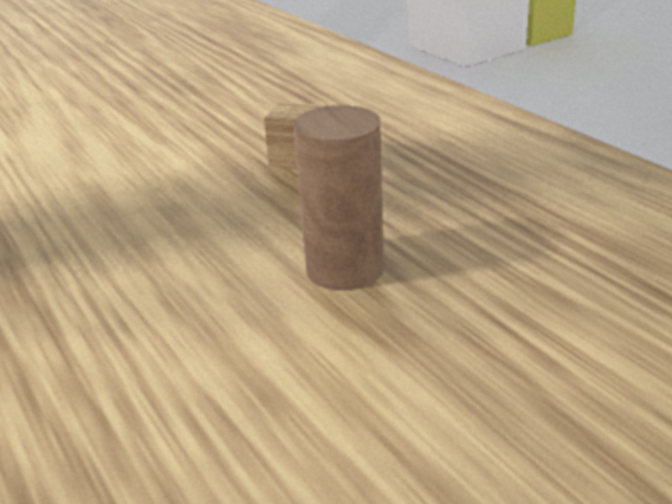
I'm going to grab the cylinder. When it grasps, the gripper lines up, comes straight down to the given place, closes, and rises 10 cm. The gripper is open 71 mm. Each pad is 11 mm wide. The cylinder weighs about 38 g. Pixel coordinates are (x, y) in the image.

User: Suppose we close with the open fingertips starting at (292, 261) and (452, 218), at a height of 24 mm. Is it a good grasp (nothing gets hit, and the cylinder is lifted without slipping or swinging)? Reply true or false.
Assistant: false
